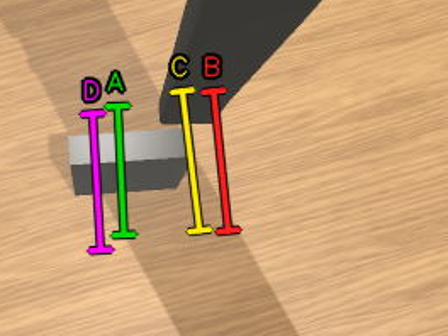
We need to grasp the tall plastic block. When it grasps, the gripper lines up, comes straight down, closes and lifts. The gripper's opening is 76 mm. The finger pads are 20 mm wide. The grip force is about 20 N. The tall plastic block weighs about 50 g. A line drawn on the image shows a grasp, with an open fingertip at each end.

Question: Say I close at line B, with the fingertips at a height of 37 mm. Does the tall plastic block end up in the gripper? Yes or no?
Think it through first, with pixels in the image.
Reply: Open fingertips: (213, 91) and (228, 230)
Way in: clear.
Between the pads: nothing. They close 9 mm to the side of it.
Answer: No
